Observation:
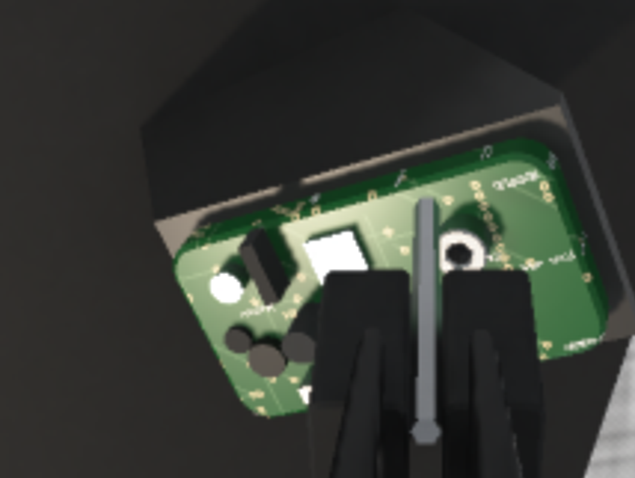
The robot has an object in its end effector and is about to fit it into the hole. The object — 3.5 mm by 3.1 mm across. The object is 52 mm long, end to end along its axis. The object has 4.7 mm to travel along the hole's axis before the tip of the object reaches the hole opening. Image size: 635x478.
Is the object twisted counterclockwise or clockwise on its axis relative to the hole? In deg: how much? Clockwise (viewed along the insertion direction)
Unclear from this view: probably between 40° clockwise and 7° clockwise. I'd look again from closer, or from another side.

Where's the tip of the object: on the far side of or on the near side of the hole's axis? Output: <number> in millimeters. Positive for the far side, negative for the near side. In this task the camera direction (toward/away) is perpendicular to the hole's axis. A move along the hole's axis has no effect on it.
-8

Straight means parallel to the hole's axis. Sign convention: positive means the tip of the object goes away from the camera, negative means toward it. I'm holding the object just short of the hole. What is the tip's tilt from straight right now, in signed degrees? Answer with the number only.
5

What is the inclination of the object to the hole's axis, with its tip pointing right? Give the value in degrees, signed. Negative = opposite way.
-10

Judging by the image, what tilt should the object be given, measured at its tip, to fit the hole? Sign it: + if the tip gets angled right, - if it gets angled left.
10°

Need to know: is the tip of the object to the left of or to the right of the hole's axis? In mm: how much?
left, 7 mm

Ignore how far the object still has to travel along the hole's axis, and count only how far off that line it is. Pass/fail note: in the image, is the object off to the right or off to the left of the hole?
Off to the left
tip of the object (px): [427, 206]
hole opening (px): [459, 255]
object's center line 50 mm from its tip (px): [426, 421]
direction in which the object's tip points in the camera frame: [0.02, -0.46, 0.89]
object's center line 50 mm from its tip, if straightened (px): [330, 428]
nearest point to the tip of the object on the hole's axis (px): [453, 271]
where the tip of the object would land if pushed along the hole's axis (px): [433, 191]
